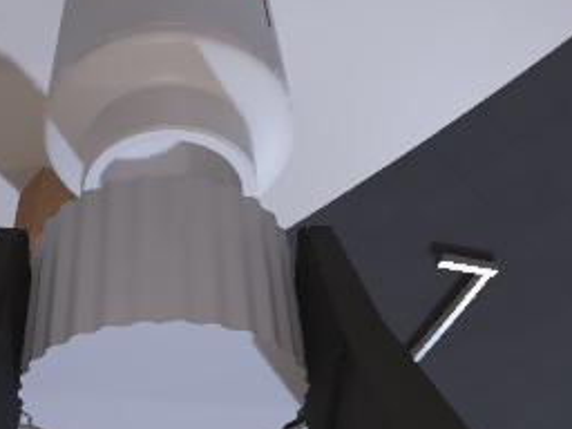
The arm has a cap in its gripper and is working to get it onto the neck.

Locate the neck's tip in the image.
(169,196)
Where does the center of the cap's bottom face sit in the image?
(161,263)
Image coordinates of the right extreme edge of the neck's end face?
(255,194)
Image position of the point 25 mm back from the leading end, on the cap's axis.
(163,395)
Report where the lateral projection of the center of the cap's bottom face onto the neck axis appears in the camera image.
(170,298)
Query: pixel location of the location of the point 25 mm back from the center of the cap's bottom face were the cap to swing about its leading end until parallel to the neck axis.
(161,391)
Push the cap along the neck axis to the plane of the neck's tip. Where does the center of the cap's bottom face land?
(161,160)
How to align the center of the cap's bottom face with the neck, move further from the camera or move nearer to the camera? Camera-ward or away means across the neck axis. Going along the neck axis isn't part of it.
further
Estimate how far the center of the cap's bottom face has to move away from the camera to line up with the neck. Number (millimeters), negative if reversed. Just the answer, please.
9.0
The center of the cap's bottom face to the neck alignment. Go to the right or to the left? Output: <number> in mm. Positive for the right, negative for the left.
1.4
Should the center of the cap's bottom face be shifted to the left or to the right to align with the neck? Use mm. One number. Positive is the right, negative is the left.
1.4
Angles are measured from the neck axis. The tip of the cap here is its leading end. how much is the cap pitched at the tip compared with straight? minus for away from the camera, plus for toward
+3°
